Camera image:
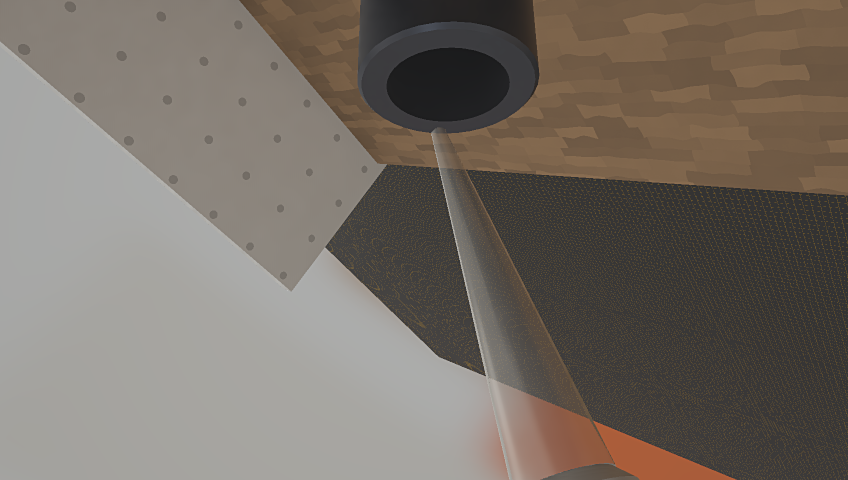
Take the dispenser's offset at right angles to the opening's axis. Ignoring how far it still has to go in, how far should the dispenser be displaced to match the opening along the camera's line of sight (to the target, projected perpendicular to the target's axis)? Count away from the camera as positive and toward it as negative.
+6 mm
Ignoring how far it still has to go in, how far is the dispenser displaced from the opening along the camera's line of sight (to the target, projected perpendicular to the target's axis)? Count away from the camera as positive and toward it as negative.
-6 mm
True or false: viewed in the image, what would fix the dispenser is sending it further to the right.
True
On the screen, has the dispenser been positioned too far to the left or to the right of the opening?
It has been positioned too far to the left.
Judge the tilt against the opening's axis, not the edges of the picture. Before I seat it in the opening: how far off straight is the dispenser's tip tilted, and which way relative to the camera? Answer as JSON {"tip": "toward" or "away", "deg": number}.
{"tip": "away", "deg": 13}
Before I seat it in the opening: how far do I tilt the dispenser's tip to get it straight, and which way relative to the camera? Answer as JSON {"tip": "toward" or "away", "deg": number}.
{"tip": "toward", "deg": 13}
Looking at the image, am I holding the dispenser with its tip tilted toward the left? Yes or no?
Yes
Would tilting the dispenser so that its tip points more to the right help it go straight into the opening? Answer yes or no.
yes
